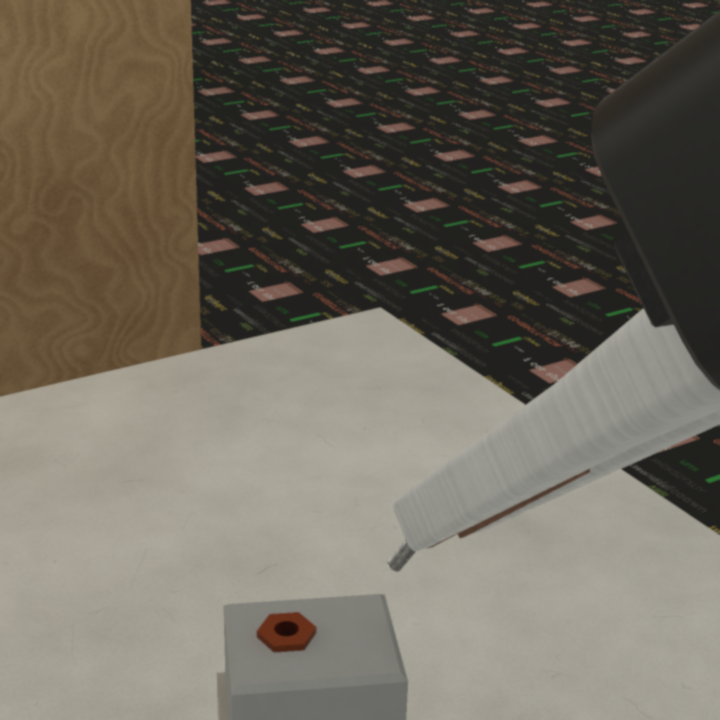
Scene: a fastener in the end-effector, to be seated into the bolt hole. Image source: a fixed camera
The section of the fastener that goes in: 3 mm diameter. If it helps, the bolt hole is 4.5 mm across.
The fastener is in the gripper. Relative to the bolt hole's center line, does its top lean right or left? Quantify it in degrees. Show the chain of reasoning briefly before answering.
Bottom at (393, 565)
10 mm back along its center line: (422, 530)
If it were straight, that would be at (395, 517)
The difference has a component of 27.2 px right
At about 5.85 px/mm, that's 27.2 / 5.85 = 4.6 mm
Its top leans asin(4.6 / 10) = 27° that way, so its bottom points left
So: 27 degrees right
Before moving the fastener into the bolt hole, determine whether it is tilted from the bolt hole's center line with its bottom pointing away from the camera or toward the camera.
Away
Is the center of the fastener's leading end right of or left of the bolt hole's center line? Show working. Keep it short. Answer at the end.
Bottom at (393, 565), bolt hole at (286, 628)
Gap along the axis ≈ 13.6 mm
Pushed straight in, it lands at (390, 628)
Its miss has a component of 104.2 px right
Scale that way ≈ 5.6 px/mm
Offset = 104.2 / 5.6 = 18.6 mm
So: Right
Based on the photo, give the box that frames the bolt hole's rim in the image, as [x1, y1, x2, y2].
[274, 620, 299, 636]
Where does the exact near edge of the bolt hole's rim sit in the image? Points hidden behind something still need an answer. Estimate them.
(285, 636)
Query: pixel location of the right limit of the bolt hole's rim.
(299, 628)
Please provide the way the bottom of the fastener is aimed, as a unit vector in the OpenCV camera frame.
[-0.49, 0.67, 0.56]
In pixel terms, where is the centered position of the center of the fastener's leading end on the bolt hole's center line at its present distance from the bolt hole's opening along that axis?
(286, 565)
